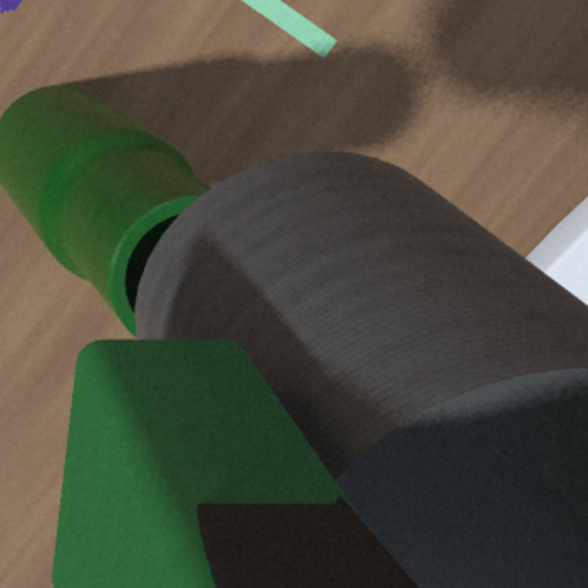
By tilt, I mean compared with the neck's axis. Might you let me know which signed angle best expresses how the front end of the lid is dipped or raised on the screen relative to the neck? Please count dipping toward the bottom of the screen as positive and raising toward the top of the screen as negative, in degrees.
-11°

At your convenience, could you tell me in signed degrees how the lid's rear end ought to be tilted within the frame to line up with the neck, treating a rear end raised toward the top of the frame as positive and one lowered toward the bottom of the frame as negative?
+11°

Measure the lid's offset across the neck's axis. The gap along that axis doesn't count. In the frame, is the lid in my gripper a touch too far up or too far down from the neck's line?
up

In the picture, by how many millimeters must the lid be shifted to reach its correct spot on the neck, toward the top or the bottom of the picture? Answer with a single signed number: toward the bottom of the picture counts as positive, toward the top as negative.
+7.3 mm

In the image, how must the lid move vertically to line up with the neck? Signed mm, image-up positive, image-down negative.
-7.3 mm

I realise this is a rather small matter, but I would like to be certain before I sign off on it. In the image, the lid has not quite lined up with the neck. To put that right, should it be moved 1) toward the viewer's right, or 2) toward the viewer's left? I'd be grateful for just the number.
1

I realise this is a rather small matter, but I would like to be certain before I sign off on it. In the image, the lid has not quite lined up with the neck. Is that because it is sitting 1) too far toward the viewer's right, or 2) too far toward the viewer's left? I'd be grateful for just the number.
2

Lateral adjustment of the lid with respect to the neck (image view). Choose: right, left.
Right
